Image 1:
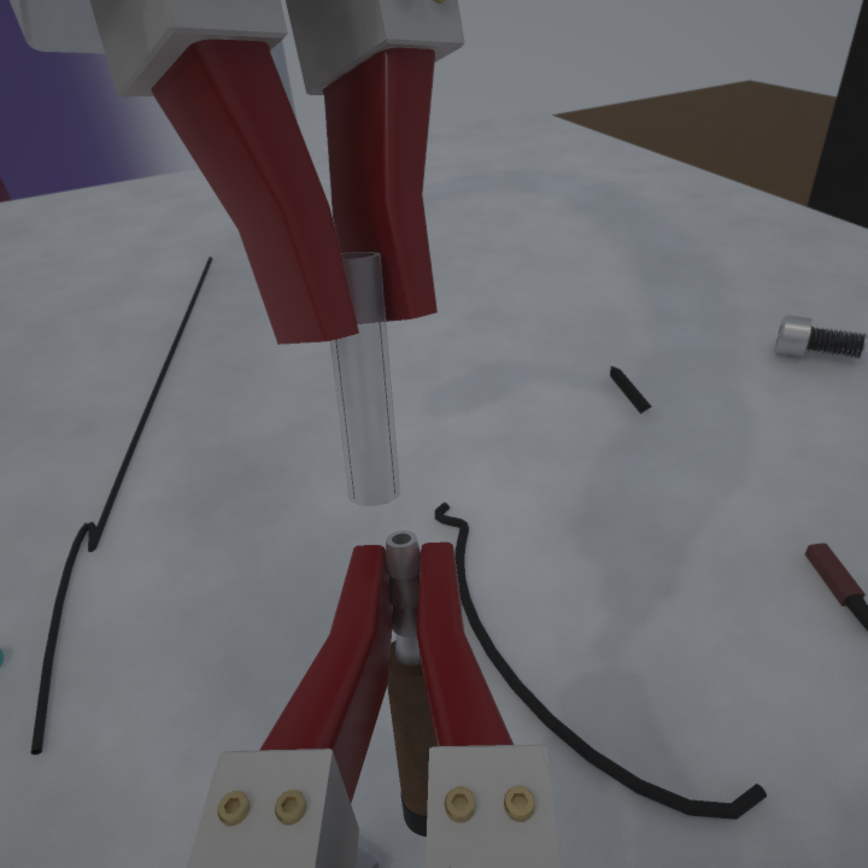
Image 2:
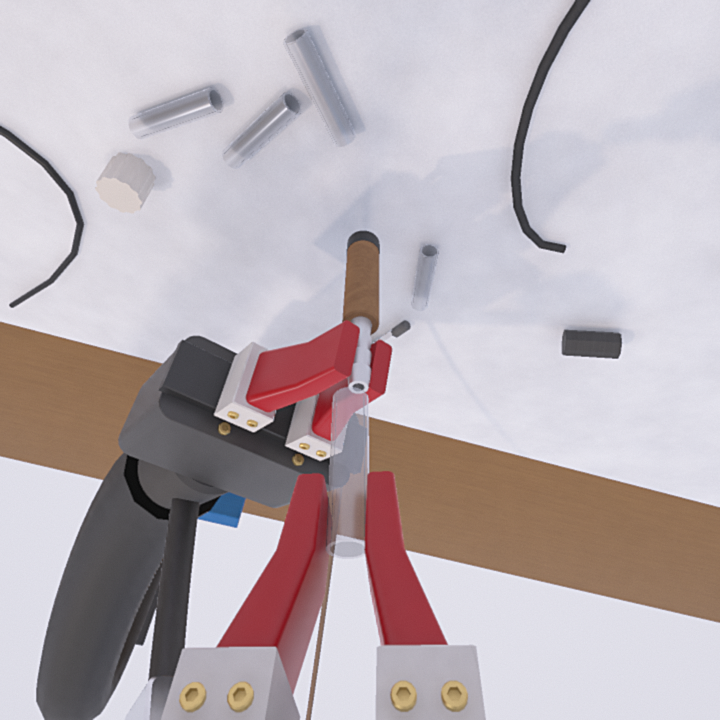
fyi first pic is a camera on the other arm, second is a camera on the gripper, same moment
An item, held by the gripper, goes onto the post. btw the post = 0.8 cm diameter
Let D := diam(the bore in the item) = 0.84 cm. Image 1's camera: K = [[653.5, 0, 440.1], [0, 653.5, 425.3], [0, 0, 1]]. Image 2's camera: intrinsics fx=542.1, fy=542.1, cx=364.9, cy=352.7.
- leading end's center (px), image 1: (374, 494)
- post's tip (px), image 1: (401, 538)
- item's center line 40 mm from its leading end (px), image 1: (354, 295)
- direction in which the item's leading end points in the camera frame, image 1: [0.05, 0.93, 0.37]
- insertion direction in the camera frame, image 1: [0.07, 0.92, 0.39]
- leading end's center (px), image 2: (350, 398)
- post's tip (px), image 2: (358, 387)
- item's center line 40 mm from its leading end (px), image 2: (348, 522)
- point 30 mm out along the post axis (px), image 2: (355, 468)
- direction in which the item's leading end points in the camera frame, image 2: [-0.01, -0.71, 0.70]
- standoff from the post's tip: 8.9 mm
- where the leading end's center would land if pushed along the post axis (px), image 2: (351, 376)
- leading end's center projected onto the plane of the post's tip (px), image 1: (379, 532)
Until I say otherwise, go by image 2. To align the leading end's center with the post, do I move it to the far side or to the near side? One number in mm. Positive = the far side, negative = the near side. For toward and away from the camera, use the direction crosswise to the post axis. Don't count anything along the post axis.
5.2
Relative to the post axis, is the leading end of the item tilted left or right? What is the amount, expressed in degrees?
left, 1 degree
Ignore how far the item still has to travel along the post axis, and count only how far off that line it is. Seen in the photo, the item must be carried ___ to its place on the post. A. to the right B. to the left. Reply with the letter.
A
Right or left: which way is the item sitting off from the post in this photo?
left
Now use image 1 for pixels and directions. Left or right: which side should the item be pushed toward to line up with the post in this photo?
right
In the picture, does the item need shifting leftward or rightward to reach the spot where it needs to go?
It needs shifting rightward.
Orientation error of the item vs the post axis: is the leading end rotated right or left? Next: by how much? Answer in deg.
left, 1 degree
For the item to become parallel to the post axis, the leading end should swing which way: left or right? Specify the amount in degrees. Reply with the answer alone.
right, 1 degree
